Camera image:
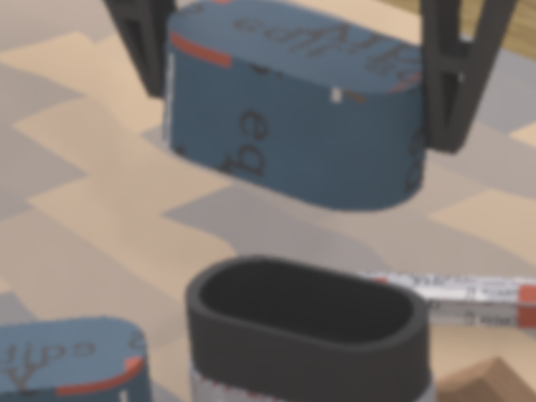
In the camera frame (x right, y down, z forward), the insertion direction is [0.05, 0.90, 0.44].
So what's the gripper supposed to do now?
Tilt the held object's tail end 8.1° left, pivoting on its leading end. Roll it 2.0° counterclockwise, as seen from its tail end. Move the held object 0.9 mm right and 19.4 mm to the near side. Then push it straight on.

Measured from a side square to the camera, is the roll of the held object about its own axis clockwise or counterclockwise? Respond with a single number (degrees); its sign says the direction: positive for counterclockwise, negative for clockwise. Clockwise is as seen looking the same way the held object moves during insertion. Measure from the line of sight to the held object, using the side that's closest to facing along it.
-30.0
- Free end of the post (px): (305, 300)
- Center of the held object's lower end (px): (291, 157)
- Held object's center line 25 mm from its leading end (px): (300, 54)
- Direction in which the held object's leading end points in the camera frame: [-0.09, 0.90, 0.43]
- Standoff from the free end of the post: 25.7 mm
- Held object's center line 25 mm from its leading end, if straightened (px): (284, 54)
